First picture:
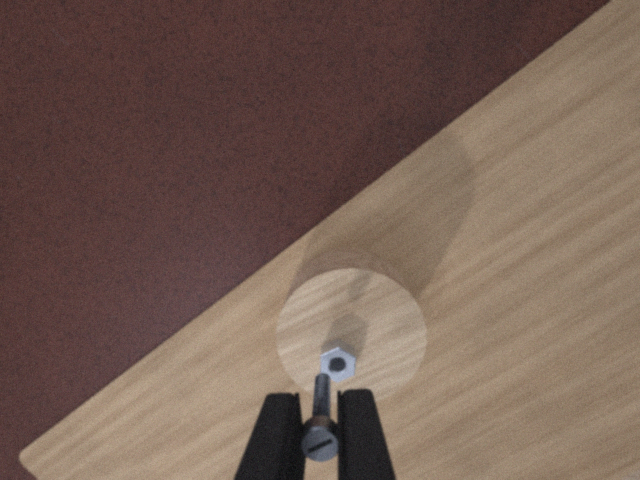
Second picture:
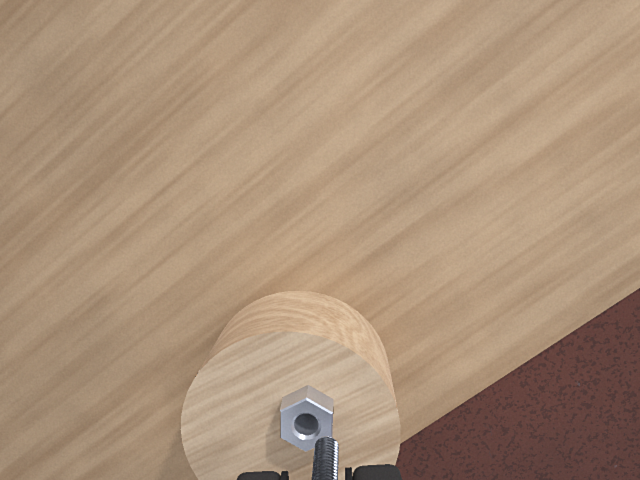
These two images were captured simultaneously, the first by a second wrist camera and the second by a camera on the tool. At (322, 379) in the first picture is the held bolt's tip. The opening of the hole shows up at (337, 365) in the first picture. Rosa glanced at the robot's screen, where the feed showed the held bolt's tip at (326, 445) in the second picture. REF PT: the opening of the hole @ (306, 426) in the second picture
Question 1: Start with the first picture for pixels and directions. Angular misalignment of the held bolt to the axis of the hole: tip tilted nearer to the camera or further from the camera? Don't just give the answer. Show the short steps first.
If it were straight, the held bolt would be seen about 36° from end-on
It's seen about 34° from end-on
Its rear end leans 36 - 34 = 2° nearer to the camera, so its tip points further from the camera
Answer: further
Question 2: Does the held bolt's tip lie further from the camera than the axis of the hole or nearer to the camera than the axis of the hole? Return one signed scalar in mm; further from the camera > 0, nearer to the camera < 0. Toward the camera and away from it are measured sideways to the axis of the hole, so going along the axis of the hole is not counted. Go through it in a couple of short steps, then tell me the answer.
The first picture: tip at (322, 379), hole at (337, 365)
The second picture: tip at (326, 445), hole at (306, 426)
Let g be the gap along the axis, d the offset away from the first picture's camera, and s the offset to the right in the first picture
s ≈ -5.7 mm
In the first picture it looks 4.8 mm out along the axis: 0.56 g + 0.83 d + 0.03 s = 4.8
In the second picture it looks 3.8 mm out along the axis: 0.56 g - 0.83 d + 0.09 s = 3.8
Solving: g = 8.3 mm, d = 0.4 mm
Answer: 0.4
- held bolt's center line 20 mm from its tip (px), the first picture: (321, 418)
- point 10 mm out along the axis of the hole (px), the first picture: (338, 382)
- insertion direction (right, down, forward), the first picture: [0.04, -0.22, 0.97]
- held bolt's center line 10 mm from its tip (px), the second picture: (325, 475)
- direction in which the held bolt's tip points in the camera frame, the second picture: [0.05, -0.27, 0.96]
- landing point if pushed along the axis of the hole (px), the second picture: (327, 425)
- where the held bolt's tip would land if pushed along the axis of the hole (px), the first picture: (323, 366)
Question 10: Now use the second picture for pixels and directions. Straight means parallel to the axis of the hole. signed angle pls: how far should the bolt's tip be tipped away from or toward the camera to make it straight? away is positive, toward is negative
+3°
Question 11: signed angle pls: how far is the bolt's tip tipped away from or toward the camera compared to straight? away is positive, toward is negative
-3°
